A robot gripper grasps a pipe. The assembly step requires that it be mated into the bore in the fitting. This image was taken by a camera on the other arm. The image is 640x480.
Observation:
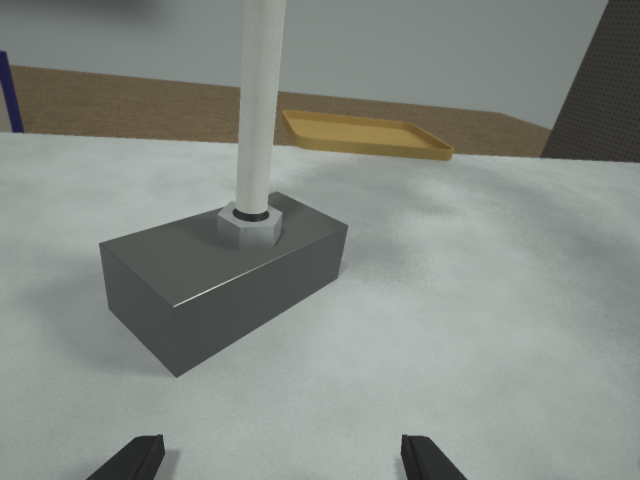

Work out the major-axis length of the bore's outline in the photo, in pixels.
37 px
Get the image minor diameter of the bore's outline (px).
16 px
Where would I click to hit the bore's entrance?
(251, 213)
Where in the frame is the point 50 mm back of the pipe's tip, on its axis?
(260, 66)
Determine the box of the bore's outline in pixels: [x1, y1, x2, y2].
[232, 205, 269, 221]
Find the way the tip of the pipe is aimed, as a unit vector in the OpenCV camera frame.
[-0.14, 0.87, 0.48]
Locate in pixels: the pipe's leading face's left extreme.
(235, 205)
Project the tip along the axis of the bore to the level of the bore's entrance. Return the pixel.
(251, 210)
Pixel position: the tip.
(251, 207)
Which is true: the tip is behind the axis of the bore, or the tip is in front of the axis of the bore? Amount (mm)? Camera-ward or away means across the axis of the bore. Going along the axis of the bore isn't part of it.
Behind, 3 mm
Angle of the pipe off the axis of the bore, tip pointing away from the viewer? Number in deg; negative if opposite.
0
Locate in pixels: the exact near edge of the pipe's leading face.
(250, 213)
